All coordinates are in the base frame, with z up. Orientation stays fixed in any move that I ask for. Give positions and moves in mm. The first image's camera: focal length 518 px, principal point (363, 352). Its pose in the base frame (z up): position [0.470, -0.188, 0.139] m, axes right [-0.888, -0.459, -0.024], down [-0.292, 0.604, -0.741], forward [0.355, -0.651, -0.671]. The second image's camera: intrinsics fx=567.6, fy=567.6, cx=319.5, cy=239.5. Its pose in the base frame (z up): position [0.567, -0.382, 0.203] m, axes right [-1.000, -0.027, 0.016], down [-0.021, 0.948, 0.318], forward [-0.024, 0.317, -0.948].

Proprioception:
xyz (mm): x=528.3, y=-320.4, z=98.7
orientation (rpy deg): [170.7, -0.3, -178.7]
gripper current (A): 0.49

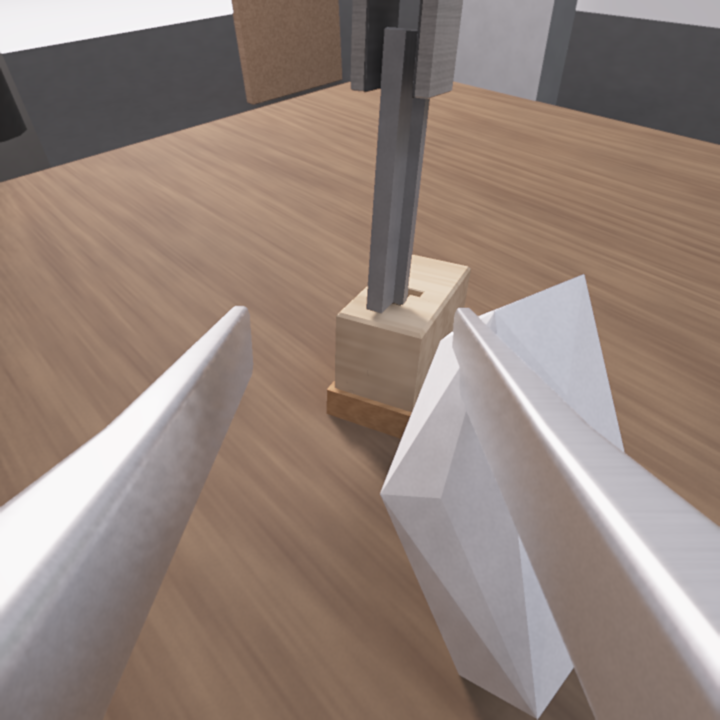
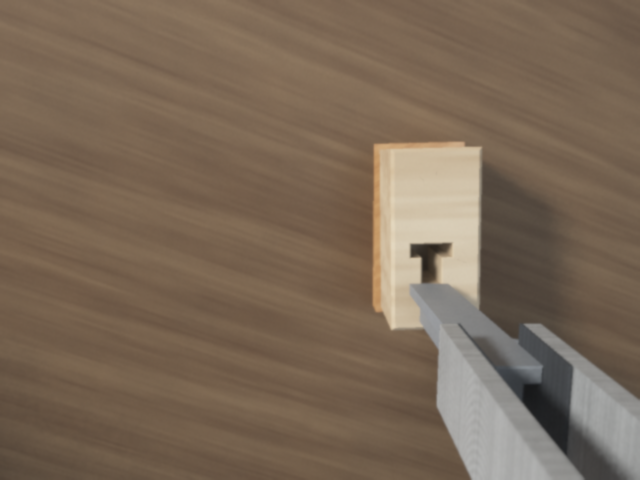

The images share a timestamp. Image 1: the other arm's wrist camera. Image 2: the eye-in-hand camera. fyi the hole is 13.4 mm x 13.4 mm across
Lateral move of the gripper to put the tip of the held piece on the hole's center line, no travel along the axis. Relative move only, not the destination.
x=-0.7, y=-11.8, z=-2.0

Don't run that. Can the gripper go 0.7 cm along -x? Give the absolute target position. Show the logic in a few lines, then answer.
Now at x=528.3, y=-320.4, z=98.7
Move by x=-7.0, y=0.0, z=0.0
x: 528.3 - 7.0 = 521.3
y: -320.4 + 0.0 = -320.4
z: 98.7 + 0.0 = 98.7
=> x=521.3, y=-320.4, z=98.7
